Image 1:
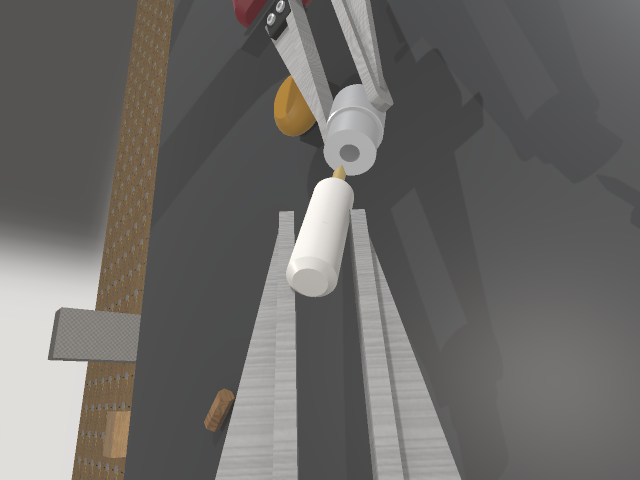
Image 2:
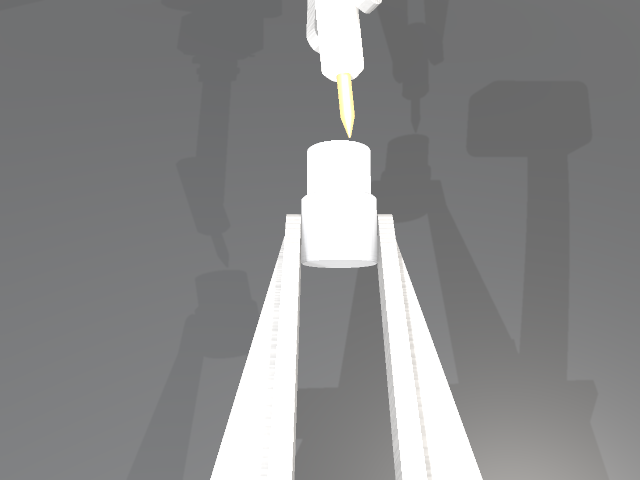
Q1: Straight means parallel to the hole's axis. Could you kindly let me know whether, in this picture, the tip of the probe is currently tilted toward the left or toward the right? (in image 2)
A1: The tip is tilted toward the right.

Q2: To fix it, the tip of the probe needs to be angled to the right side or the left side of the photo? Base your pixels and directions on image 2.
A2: It needs to be angled to the left side.

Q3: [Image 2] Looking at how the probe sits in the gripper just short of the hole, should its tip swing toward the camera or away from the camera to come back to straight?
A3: Its tip should swing 5° toward the camera.

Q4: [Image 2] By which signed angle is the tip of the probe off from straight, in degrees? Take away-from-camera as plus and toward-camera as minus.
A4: +5°

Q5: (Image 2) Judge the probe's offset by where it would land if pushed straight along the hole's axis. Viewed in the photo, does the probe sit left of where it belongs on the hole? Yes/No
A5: No

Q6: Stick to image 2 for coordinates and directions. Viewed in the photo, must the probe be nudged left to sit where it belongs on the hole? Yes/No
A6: Yes

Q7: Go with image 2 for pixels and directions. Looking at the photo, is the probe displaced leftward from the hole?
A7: No
